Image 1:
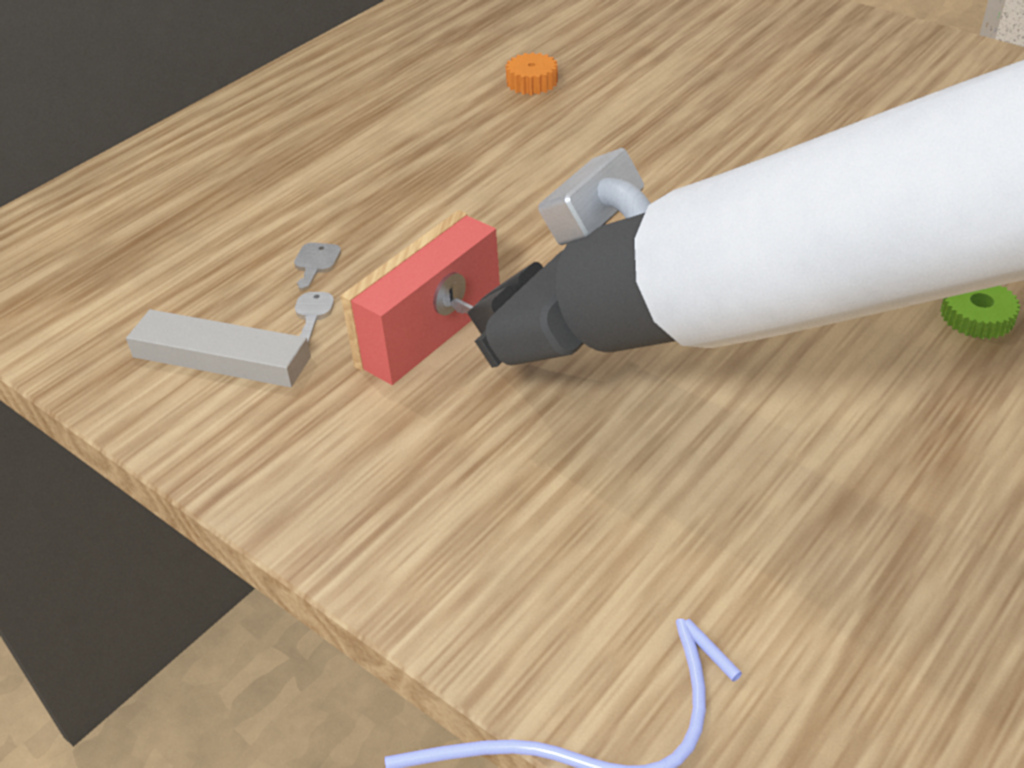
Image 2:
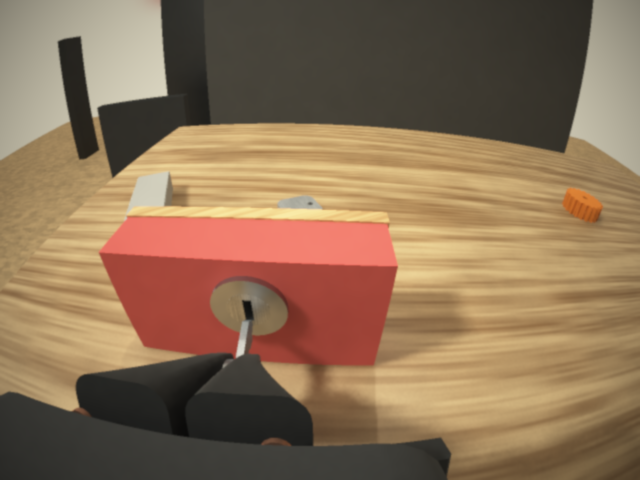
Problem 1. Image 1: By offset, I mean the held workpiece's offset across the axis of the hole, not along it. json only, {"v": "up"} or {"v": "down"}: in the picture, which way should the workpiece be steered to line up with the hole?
{"v": "up"}
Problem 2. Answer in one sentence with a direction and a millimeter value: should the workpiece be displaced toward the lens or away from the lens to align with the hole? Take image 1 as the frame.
It should be displaced 3.9 mm toward the lens.
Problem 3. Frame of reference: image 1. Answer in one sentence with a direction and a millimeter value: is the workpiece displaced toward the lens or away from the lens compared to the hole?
It is displaced 3.9 mm away from the lens.
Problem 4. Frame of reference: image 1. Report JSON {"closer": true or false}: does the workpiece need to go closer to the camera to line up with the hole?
{"closer": true}
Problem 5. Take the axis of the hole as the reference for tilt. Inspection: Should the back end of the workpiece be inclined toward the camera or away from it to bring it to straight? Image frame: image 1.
The back end should be inclined 4° toward the camera.
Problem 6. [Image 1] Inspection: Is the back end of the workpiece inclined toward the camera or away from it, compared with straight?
The back end is inclined 4° away from the camera.
